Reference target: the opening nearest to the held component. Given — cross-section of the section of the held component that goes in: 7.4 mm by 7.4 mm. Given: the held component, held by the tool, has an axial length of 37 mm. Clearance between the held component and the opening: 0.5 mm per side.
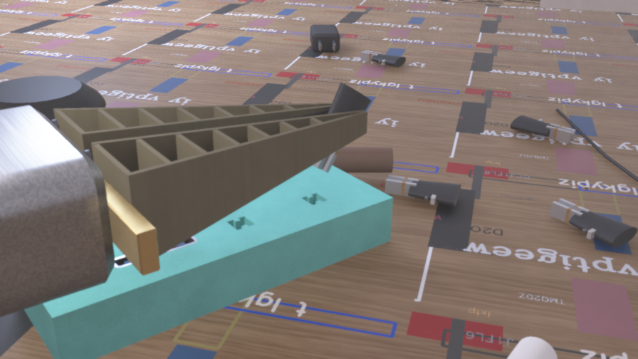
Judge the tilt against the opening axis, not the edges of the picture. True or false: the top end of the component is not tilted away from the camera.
False
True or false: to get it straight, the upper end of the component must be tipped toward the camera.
True
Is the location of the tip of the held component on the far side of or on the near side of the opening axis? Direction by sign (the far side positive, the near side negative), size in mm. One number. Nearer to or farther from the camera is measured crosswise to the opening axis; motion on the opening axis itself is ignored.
3
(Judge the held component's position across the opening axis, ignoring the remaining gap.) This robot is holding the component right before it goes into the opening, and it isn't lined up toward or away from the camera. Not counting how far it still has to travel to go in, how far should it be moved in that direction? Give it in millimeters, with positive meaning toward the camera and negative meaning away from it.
+3 mm
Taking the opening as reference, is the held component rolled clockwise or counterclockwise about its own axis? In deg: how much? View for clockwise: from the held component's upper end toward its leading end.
Hard to tell from this view: somewhere between 13 deg clockwise and 15 deg counterclockwise. I'd look again from closer, or from another side.
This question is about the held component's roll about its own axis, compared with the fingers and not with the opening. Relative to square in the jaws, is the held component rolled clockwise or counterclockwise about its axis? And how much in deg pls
Hard to tell from this view: somewhere between 6 deg clockwise and 22 deg counterclockwise. I'd look again from closer, or from another side.
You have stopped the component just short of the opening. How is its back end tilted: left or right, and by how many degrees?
Right, 26°
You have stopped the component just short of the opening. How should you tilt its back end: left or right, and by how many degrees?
Left, 26°
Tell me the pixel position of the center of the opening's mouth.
(314, 198)
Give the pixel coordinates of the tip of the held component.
(317, 167)
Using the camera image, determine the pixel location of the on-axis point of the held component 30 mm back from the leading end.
(348, 106)
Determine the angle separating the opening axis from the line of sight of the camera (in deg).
63 deg
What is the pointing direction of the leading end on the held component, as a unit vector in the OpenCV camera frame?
[-0.46, 0.89, 0.04]
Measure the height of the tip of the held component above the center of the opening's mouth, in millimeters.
14 mm
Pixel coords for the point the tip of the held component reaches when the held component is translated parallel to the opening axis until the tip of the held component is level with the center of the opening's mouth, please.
(317, 195)
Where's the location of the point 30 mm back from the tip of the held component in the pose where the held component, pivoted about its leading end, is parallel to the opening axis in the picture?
(318, 102)
